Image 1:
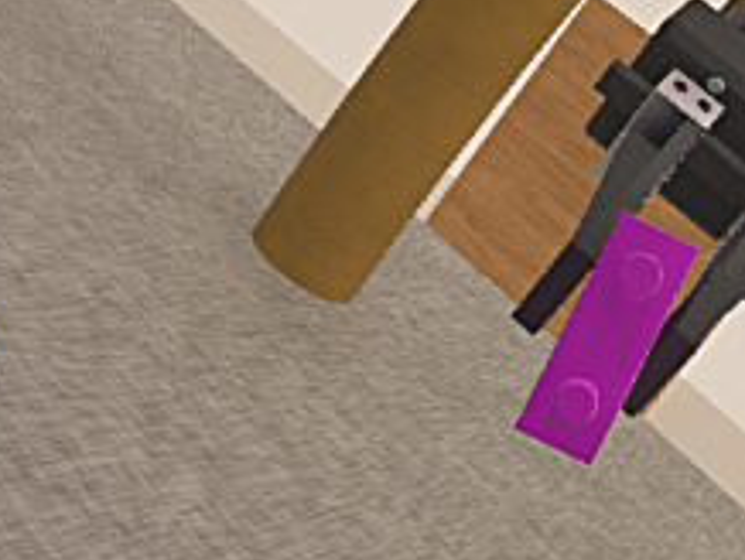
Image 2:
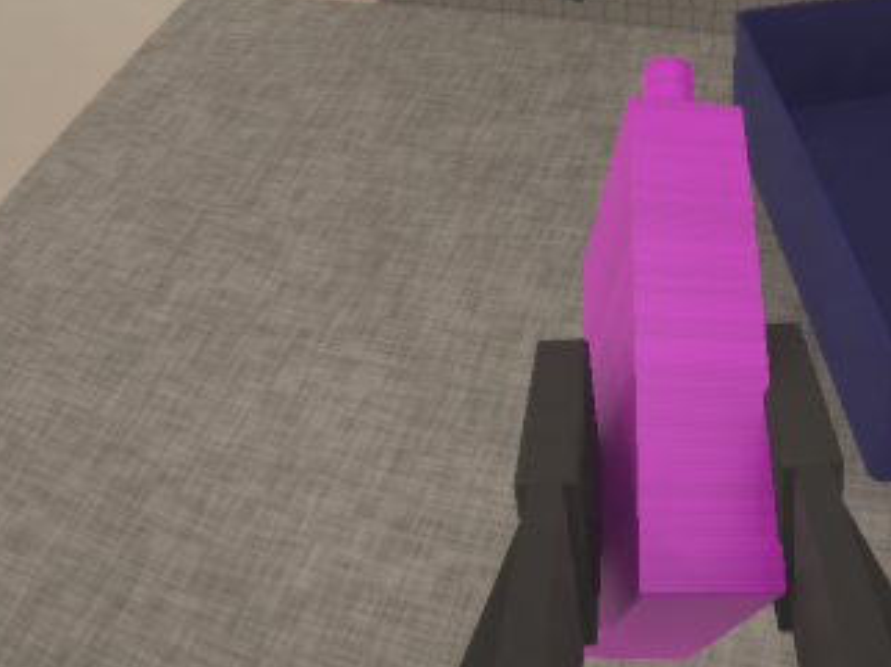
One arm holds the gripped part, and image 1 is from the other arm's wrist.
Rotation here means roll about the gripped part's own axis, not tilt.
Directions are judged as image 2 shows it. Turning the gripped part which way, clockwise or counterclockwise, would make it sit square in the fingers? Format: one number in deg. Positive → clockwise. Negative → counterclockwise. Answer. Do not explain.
-13

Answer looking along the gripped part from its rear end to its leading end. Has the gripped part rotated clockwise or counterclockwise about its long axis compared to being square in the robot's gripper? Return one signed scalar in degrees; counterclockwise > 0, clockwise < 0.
-13

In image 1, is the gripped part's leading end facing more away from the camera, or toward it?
toward

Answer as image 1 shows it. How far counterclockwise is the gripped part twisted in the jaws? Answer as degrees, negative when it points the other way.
13

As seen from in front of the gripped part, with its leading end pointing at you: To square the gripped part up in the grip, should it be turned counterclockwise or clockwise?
clockwise
